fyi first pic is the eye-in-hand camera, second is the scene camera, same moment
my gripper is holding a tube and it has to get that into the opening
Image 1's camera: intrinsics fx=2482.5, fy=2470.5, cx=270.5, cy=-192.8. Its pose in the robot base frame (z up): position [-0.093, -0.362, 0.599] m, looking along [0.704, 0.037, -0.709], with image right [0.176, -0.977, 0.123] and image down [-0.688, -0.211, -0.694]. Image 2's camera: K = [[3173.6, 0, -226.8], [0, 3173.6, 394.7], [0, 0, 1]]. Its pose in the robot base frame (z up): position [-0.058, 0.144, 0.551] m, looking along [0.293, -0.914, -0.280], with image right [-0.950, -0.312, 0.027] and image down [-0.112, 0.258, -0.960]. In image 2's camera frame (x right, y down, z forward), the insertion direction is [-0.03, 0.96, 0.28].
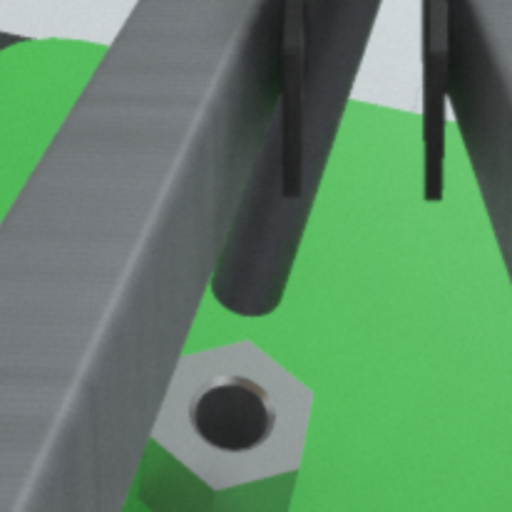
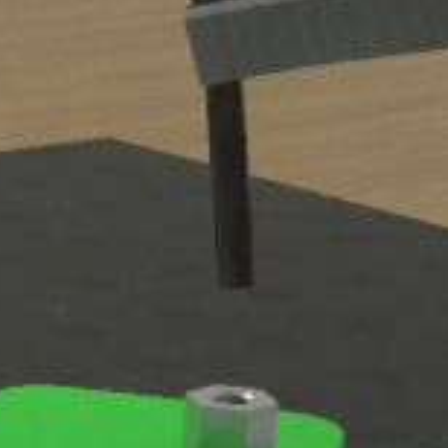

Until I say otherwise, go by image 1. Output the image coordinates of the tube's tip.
(246, 288)
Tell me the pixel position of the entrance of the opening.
(232, 413)
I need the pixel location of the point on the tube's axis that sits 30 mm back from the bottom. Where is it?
(329, 31)
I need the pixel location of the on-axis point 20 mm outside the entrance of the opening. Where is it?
(259, 288)
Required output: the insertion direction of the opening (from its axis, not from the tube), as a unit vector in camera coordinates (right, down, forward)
[-0.12, 0.69, 0.71]
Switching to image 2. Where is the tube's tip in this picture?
(237, 285)
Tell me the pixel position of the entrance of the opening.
(231, 397)
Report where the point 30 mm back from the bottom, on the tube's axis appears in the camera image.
(225, 103)
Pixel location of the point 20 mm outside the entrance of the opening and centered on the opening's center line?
(239, 281)
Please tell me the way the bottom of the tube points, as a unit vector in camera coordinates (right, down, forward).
[0.09, 0.98, 0.17]
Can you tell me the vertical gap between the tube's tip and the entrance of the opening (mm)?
19.4 mm
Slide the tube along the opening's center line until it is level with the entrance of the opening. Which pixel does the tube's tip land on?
(229, 399)
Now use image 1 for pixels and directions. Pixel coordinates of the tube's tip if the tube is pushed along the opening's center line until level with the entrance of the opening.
(221, 409)
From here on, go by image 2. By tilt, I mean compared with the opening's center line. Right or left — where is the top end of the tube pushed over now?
It is pushed over to the left.
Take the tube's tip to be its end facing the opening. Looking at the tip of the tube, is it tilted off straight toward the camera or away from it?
Toward
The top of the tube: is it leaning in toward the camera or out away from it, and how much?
Out away from the camera, 5 degrees
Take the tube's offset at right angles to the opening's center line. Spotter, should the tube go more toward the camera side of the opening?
No
